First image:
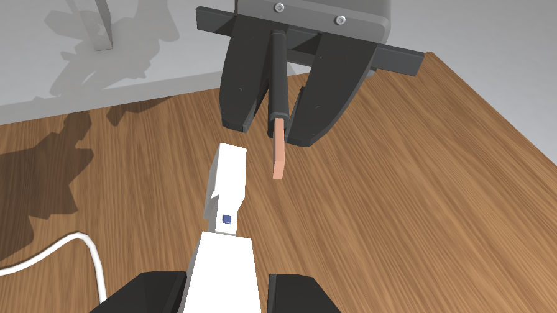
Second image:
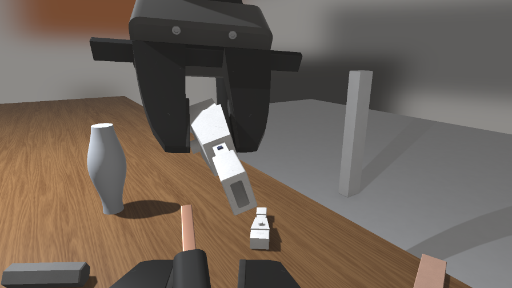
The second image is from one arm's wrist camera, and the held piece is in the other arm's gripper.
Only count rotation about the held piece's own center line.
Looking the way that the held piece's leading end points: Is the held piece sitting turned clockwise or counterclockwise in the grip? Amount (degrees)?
21° clockwise
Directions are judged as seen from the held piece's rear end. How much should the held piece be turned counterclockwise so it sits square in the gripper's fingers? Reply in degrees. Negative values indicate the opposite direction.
21
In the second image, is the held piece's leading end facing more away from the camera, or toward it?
Toward
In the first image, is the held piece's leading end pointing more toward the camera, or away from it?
Away
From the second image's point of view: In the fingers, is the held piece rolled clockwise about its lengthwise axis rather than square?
No
